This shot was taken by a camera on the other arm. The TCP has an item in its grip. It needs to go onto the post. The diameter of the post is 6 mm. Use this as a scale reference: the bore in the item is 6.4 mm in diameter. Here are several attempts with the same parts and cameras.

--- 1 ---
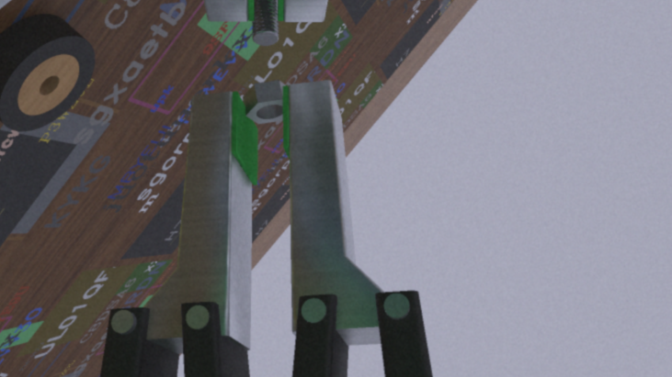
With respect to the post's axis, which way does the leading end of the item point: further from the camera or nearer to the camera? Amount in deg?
2° further
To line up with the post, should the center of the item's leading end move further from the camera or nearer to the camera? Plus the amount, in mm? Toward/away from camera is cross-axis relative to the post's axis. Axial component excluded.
4 mm nearer
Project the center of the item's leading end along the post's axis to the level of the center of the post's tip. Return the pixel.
[266, 50]

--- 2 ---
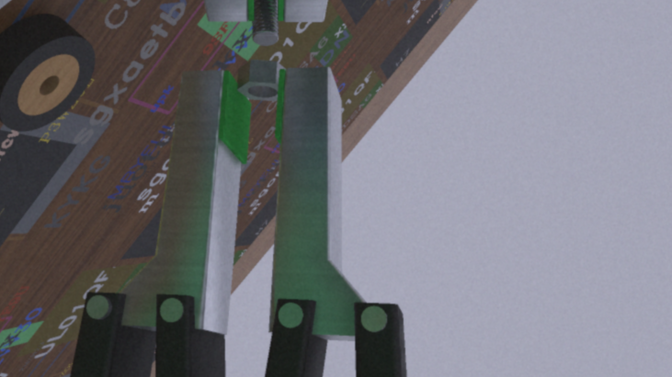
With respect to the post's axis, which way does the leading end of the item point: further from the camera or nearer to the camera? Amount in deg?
6° nearer
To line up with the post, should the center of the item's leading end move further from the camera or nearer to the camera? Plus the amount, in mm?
3 mm further
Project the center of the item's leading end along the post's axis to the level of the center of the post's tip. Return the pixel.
[263, 30]

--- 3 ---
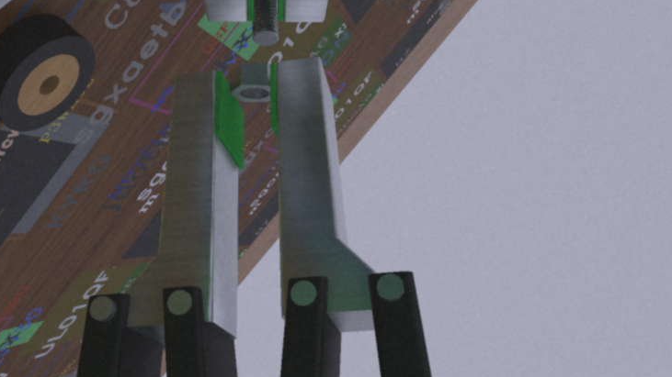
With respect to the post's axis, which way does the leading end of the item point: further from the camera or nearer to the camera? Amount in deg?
7° nearer
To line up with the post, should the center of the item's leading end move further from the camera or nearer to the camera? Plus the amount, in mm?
2 mm further
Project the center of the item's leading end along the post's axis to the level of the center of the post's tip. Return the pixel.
[254, 33]

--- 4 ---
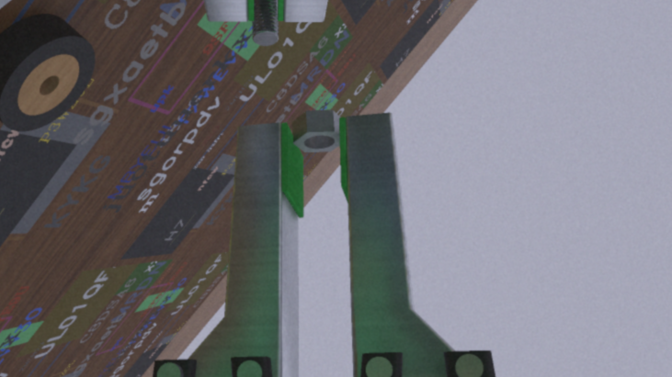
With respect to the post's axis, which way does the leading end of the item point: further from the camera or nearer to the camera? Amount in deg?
1° further
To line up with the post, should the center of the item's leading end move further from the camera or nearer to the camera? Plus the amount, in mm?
3 mm further
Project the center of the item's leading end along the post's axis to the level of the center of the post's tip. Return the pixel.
[314, 31]

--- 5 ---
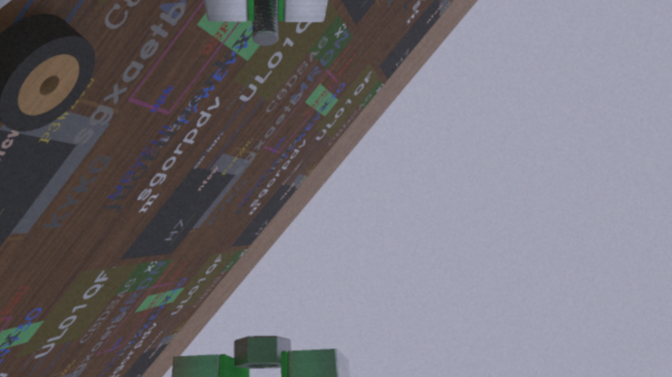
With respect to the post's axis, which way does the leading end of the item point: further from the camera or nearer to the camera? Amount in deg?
0°
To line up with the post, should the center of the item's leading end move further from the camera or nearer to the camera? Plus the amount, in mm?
0 mm
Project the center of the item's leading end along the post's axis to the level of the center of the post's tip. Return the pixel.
[260, 39]

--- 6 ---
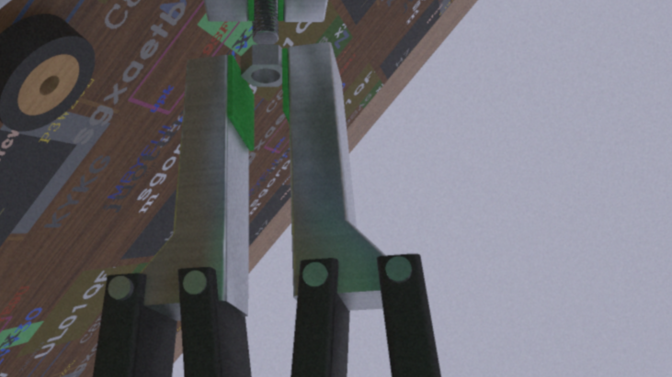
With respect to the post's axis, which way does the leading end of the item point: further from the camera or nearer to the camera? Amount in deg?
0°
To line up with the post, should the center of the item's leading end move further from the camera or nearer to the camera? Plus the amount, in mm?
0 mm
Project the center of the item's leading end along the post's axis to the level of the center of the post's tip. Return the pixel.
[265, 39]

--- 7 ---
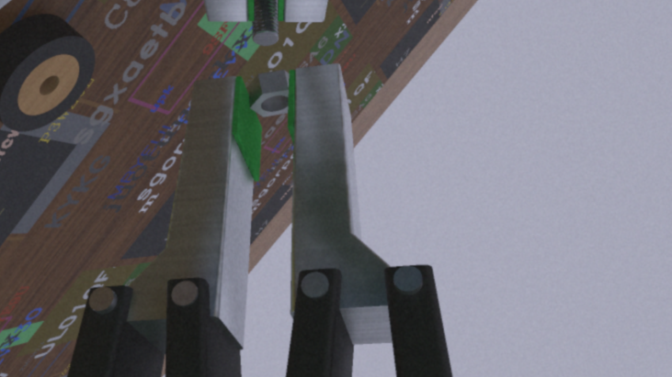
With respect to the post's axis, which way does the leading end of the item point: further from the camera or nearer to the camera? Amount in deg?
3° further
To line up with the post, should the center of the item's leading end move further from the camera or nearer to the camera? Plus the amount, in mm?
2 mm further
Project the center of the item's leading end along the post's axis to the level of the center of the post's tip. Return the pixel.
[270, 33]

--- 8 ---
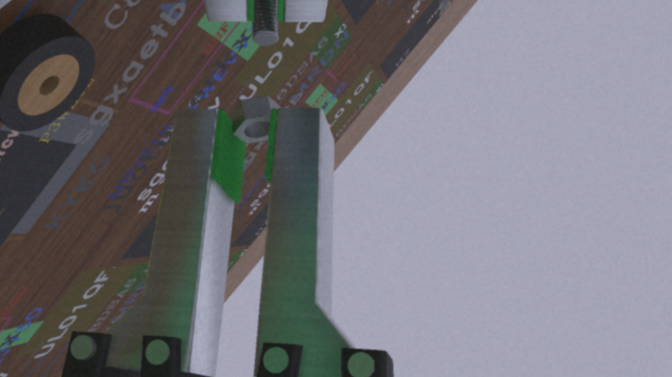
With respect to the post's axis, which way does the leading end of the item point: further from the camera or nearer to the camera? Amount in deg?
6° further
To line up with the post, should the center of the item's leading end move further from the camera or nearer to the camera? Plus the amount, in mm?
1 mm further
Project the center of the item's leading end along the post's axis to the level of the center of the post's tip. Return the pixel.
[254, 35]
